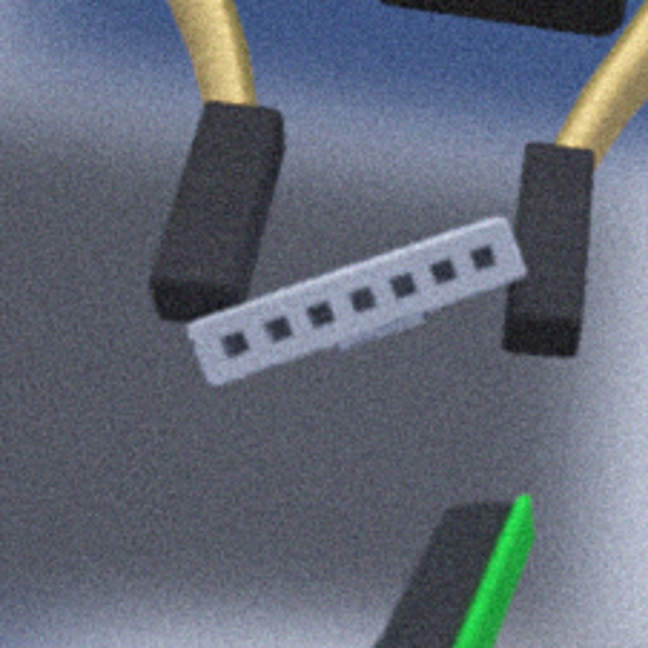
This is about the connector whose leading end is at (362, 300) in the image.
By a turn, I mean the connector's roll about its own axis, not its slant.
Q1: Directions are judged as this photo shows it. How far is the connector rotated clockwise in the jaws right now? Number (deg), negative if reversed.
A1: -26
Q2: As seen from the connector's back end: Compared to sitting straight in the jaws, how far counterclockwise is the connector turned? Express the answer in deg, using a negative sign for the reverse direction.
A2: -26
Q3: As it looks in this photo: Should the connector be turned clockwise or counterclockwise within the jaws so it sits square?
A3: Clockwise
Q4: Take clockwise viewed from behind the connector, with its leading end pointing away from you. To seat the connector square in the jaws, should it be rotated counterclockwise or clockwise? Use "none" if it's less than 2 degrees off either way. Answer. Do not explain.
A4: Counterclockwise
